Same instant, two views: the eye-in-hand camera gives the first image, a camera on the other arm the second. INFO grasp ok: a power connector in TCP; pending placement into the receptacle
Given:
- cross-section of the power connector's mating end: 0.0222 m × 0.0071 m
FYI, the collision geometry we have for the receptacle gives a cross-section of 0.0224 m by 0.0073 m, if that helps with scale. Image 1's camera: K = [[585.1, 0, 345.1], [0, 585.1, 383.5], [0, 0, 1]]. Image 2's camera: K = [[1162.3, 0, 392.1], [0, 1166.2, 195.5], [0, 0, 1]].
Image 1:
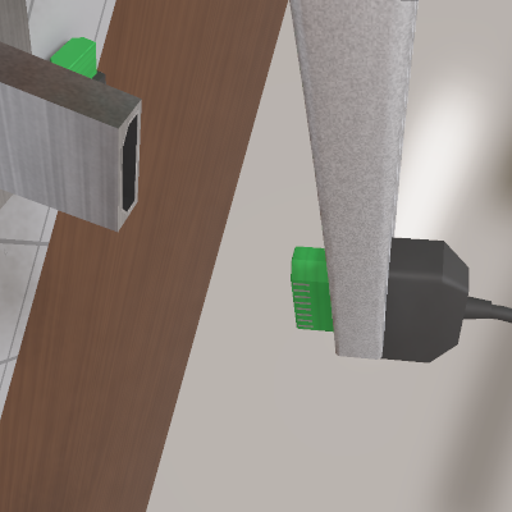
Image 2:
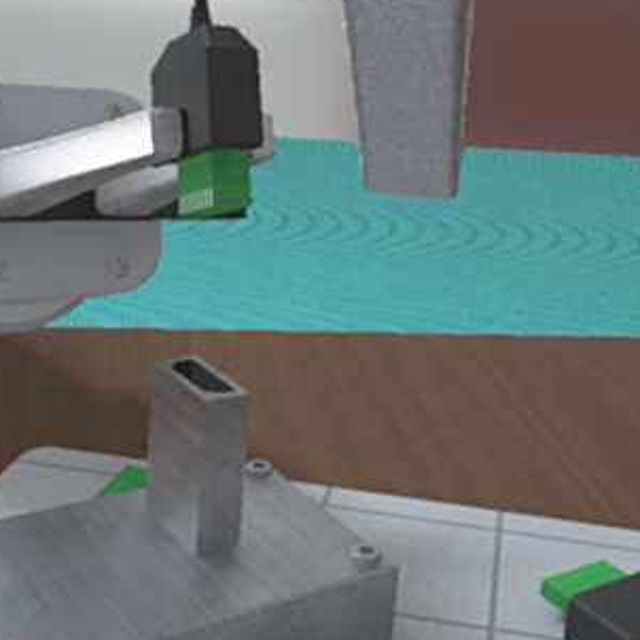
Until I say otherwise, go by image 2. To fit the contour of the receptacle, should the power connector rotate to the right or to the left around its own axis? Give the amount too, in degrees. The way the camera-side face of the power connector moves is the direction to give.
0°
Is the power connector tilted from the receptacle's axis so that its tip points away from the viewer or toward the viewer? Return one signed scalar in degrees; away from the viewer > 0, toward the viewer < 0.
-19
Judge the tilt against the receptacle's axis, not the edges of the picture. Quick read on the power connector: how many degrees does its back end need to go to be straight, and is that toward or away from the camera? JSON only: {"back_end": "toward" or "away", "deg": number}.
{"back_end": "toward", "deg": 19}
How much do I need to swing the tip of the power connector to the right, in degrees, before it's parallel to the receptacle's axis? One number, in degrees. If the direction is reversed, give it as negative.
-7
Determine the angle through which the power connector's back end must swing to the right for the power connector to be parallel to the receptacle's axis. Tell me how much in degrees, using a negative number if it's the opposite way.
7
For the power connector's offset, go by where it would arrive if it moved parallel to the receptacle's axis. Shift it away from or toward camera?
Away
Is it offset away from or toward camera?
Toward
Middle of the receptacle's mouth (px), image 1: (129,169)
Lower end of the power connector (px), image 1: (296,294)
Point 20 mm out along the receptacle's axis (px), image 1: (221,205)
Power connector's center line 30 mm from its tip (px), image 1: (427,304)
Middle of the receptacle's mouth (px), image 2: (200,376)
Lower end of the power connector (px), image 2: (211,212)
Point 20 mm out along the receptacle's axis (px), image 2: (205,292)
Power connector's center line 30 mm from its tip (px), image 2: (203,71)
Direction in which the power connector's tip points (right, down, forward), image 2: [0.07, 0.99, -0.10]
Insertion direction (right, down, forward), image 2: [-0.09, 0.98, 0.20]
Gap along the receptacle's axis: 41.4 mm
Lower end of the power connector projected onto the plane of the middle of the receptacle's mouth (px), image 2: (199,398)
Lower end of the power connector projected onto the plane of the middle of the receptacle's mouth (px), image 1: (117,228)
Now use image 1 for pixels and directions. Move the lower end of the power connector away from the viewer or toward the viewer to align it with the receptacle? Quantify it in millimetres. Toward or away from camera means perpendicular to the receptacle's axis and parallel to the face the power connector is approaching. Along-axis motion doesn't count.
Toward, 3.6 mm
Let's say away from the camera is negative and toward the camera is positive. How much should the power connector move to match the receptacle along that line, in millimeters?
+3.6 mm
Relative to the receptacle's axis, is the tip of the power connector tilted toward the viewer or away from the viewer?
Away
